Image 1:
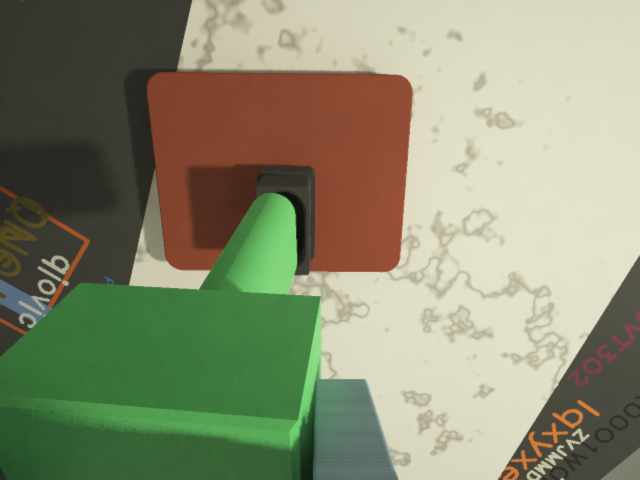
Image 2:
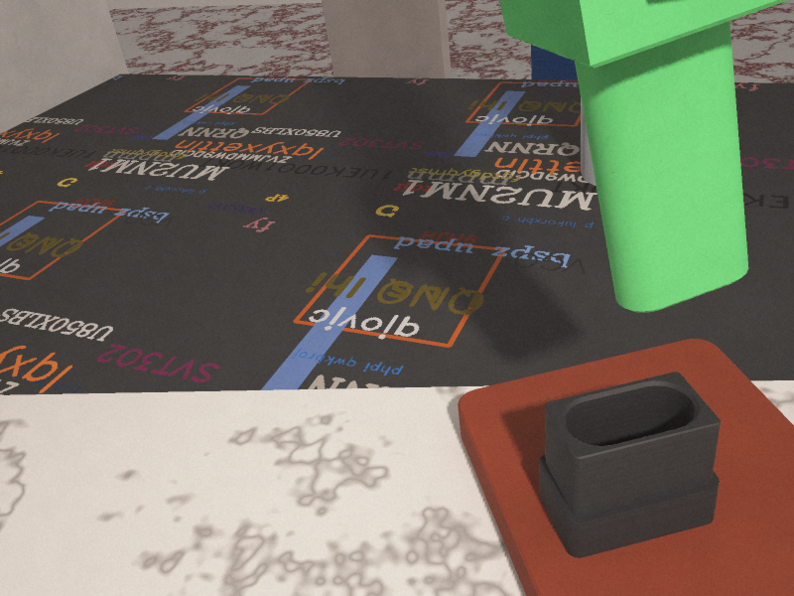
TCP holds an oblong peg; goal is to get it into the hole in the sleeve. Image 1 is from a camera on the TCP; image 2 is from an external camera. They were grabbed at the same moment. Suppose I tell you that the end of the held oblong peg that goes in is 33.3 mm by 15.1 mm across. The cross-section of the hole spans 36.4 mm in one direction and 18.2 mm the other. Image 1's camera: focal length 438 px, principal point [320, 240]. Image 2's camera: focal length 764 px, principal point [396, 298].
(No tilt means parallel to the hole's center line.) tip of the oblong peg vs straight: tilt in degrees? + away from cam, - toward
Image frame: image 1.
-10°
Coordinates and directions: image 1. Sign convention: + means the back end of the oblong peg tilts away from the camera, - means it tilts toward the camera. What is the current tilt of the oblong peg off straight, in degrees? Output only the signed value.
+10
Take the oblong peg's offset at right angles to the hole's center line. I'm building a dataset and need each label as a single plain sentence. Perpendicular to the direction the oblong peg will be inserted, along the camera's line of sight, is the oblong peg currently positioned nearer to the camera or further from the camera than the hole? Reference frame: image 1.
It is positioned nearer to the camera.
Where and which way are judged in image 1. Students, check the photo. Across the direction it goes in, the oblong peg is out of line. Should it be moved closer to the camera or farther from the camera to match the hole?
Farther
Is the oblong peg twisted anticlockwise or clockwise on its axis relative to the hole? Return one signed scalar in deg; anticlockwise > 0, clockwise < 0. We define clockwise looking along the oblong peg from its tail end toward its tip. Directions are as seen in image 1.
+1
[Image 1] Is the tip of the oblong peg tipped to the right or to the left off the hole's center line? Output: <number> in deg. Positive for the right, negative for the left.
+4
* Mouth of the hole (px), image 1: [283, 232]
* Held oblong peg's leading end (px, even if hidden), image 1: [275, 236]
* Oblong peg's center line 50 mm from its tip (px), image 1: [235, 328]
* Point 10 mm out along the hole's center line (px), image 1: [281, 240]
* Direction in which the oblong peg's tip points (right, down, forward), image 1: [0.11, -0.46, 0.88]
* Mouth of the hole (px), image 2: [629, 411]
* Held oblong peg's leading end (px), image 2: [681, 286]
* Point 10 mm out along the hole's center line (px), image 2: [631, 384]
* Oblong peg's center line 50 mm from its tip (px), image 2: [657, 92]
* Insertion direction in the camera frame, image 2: [0.12, 0.83, 0.55]
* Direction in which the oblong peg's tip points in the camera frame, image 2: [0.28, 0.84, 0.47]
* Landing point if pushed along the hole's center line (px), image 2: [670, 403]
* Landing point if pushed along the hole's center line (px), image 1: [283, 207]
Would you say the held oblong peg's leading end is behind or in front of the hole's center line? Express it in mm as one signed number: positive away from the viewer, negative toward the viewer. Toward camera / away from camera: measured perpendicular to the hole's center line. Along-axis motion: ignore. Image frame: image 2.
+5.3
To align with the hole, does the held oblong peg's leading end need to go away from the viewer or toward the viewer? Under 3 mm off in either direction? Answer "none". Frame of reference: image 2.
Toward
